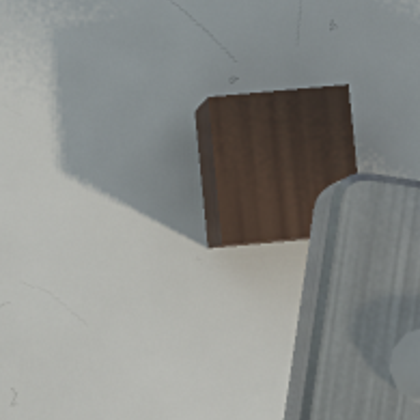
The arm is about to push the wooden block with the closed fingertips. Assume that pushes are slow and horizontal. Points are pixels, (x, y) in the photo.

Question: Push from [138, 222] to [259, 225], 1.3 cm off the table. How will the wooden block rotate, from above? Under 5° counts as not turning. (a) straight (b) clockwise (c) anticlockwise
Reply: c
